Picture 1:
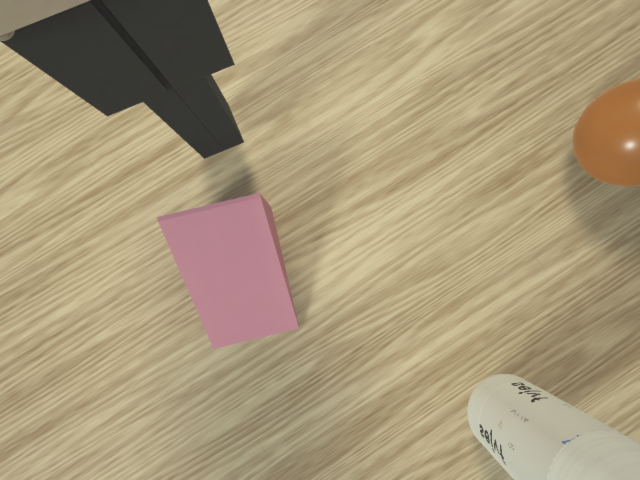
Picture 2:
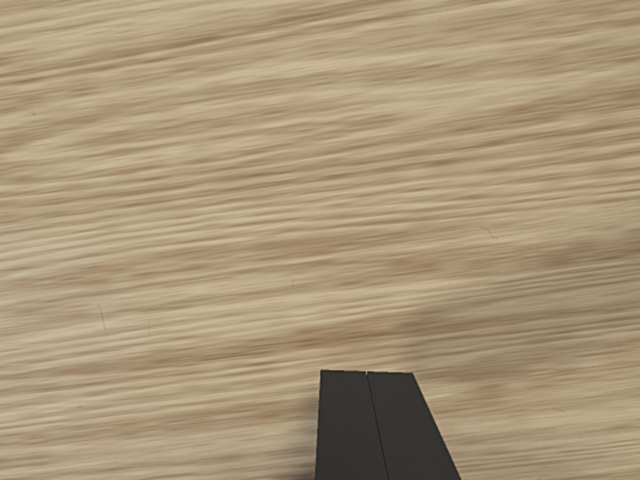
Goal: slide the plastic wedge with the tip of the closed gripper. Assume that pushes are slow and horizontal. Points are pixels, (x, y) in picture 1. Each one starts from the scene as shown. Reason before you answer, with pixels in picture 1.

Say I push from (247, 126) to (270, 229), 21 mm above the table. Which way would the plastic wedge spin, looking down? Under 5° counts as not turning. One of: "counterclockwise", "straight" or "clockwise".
Center of mass: (233, 258)
Looking along the push, its line passes 22 mm left of the center of mass.
Pushing on the left turns it clockwise.
Answer: clockwise

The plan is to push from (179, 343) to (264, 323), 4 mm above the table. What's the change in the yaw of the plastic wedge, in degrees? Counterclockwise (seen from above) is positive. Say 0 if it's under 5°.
Center of mass: (233, 258)
Looking along the push, its line passes 36 mm right of the center of mass.
Pushing on the right turns it counterclockwise.
Answer: 48
